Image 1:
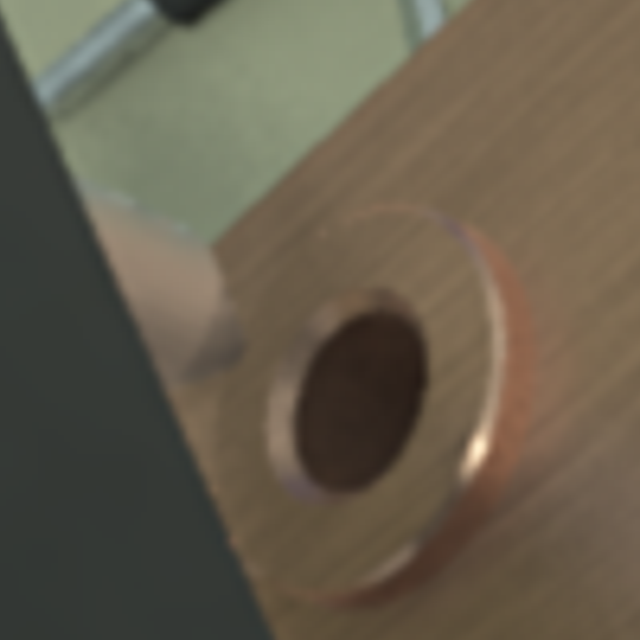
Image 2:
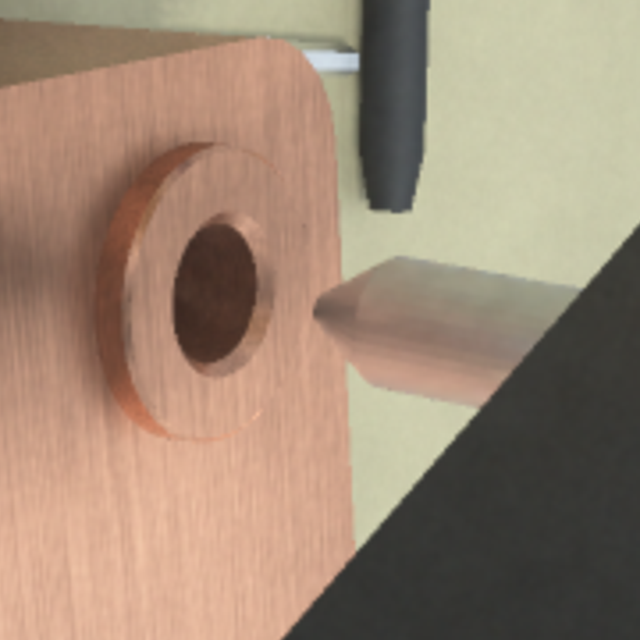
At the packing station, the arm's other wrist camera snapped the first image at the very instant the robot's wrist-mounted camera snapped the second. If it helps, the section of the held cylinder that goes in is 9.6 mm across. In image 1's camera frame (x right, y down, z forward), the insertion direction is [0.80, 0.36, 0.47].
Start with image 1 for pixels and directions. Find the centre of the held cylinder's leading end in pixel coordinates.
[228, 349]
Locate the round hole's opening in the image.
[345, 395]
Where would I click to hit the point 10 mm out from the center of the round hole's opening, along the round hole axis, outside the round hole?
[207, 337]
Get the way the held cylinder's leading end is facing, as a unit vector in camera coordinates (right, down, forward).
[0.77, 0.38, 0.51]
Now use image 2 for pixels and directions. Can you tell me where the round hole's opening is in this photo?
[225, 294]
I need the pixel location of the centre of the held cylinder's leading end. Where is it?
[323, 309]
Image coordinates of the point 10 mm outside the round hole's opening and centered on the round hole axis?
[342, 309]
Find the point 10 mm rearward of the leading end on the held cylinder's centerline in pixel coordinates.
[443, 332]
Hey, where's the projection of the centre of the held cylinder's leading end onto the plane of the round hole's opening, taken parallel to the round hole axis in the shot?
[223, 296]
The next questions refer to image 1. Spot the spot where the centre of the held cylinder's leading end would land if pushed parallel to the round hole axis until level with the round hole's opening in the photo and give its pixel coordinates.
[347, 398]
